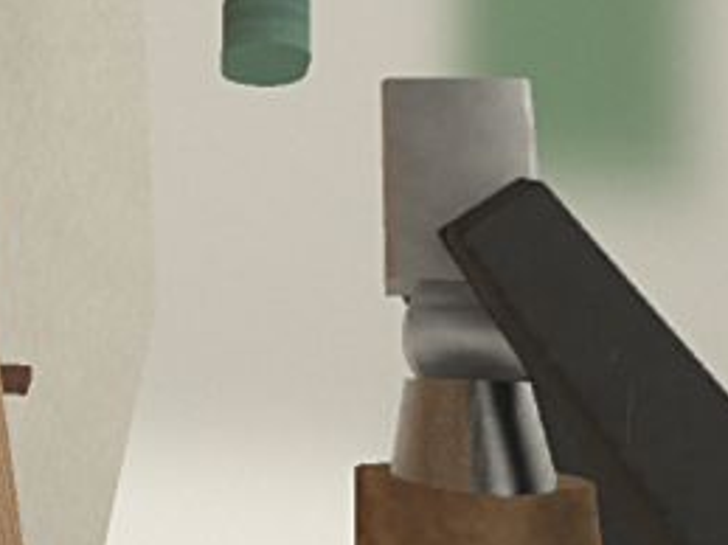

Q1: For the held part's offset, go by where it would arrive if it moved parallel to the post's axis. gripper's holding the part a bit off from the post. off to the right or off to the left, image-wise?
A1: to the right
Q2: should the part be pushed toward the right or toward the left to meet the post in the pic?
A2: toward the left
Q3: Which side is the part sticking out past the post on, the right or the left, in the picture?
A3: right
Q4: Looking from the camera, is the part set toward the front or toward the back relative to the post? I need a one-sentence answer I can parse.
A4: It is set toward the back.
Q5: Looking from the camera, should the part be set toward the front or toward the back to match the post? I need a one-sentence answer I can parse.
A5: It should be set toward the front.
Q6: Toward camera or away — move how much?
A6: 13.8 mm toward the camera.
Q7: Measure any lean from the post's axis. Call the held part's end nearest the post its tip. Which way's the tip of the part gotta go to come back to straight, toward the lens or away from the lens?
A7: Away
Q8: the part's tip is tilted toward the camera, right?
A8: yes
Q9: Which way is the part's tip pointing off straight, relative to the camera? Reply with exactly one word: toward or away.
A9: toward
